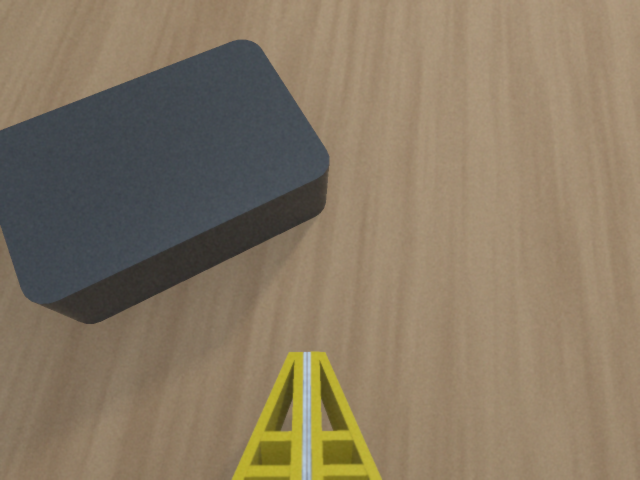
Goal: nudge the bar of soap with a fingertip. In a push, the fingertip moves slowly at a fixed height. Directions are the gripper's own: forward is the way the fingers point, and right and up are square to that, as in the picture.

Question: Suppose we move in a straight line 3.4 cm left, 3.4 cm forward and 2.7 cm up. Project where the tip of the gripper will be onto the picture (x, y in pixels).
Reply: (195, 220)

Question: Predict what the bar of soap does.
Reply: It slides along with almost no turn.

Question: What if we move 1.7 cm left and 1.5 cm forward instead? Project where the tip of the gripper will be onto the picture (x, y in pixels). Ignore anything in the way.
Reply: (248, 332)

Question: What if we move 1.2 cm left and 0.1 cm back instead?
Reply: (261, 370)
